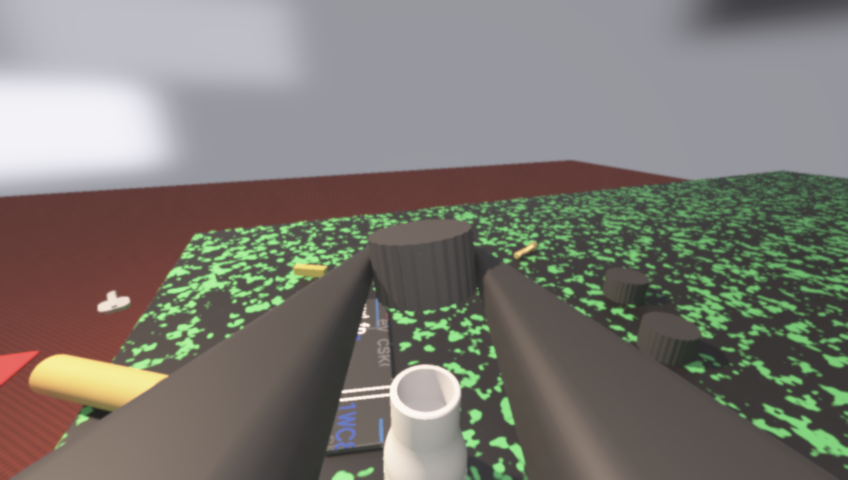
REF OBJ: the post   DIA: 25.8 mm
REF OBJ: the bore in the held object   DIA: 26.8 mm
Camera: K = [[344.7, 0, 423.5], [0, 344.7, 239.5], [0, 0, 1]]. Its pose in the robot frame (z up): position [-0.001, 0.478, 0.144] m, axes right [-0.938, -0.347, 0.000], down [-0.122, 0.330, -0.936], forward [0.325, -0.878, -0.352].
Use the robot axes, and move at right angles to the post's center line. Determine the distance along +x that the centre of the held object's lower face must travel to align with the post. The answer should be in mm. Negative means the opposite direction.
1.8
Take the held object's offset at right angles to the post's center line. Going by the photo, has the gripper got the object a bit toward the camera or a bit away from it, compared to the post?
A bit toward the camera, 4.7 mm.
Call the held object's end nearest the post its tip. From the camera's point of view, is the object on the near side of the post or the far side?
The near side.
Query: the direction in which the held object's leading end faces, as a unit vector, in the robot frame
[-0.15, 0.06, -0.99]
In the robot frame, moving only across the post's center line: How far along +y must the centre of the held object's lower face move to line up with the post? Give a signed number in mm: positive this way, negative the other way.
-4.3
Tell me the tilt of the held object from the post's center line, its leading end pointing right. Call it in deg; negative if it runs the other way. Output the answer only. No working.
7
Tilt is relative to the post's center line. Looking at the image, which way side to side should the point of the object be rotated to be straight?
Left
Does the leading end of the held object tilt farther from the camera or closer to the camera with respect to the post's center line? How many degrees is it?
6 degrees closer
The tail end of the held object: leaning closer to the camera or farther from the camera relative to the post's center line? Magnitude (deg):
6 degrees farther
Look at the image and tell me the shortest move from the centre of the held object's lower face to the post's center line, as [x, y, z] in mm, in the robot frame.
[1.8, -4.3, 0.0]
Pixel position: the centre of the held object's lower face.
(426, 288)
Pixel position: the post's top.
(425, 388)
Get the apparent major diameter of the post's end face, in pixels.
68
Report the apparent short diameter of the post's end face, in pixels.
51
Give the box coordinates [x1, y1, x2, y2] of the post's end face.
[391, 365, 459, 416]
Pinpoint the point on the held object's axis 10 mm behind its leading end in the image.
(422, 258)
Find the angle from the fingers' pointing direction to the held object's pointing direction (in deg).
96
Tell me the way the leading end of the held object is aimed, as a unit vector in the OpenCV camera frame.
[0.12, 0.96, 0.24]
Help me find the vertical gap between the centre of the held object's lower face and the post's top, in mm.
43.5
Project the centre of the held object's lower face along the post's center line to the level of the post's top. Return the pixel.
(426, 398)
